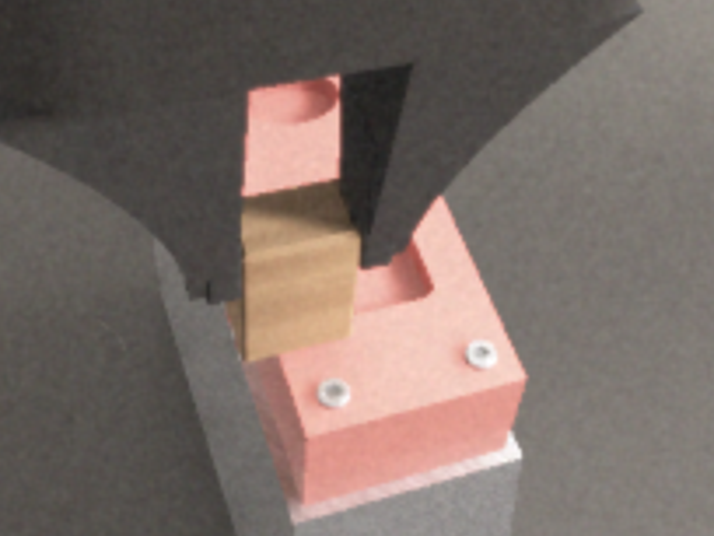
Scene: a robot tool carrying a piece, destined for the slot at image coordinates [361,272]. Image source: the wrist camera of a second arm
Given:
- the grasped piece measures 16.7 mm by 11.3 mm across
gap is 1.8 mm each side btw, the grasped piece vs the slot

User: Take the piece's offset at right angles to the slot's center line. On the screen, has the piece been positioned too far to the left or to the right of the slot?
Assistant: It has been positioned too far to the left.
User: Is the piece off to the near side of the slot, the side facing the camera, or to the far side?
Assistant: near
